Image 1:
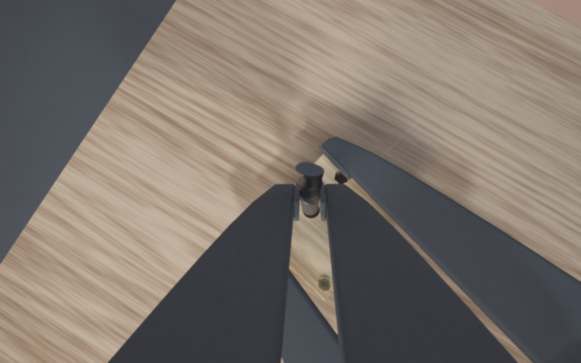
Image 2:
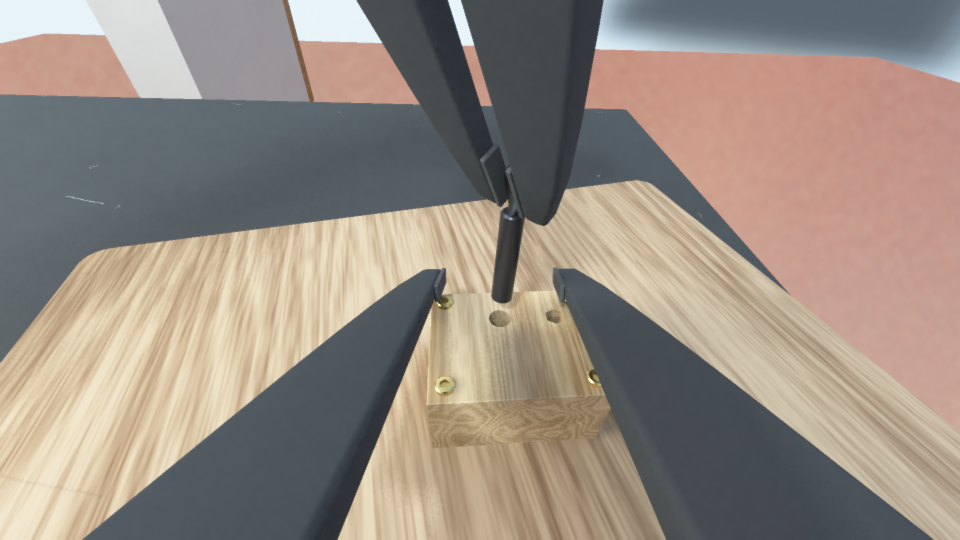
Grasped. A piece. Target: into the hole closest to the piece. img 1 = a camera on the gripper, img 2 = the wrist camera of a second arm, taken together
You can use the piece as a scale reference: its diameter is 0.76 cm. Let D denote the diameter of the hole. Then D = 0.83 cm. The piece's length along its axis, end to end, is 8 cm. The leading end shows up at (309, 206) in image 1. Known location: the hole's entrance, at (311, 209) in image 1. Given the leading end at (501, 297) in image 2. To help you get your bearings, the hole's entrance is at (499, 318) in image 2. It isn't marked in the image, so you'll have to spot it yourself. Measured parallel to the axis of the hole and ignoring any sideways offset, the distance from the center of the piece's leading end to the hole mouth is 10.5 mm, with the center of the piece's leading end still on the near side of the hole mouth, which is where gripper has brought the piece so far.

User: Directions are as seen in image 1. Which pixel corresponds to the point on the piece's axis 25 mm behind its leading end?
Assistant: (309, 199)
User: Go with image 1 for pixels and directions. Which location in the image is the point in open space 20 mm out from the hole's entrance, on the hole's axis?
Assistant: (311, 206)
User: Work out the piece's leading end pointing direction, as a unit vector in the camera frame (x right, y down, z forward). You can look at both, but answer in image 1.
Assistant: [0.05, 0.18, 0.98]
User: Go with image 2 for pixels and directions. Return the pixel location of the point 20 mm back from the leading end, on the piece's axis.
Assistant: (507, 253)
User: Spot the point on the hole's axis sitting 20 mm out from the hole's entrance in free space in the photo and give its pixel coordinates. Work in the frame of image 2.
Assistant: (503, 280)
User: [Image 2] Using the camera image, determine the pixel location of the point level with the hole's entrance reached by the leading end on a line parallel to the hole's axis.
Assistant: (499, 316)
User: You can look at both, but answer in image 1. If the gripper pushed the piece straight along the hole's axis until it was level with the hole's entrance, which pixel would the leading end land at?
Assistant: (309, 208)
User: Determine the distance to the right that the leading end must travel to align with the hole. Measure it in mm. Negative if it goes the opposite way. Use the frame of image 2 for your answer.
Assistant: 0
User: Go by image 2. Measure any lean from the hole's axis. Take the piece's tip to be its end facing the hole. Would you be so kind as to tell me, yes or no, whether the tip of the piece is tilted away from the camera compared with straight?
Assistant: No
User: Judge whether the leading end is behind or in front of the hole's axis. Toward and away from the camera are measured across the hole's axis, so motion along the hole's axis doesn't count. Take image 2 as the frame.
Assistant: Behind
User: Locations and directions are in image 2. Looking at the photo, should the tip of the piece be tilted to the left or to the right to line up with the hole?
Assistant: To the right.
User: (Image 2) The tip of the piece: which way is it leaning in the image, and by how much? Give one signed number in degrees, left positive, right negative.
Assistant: 2°
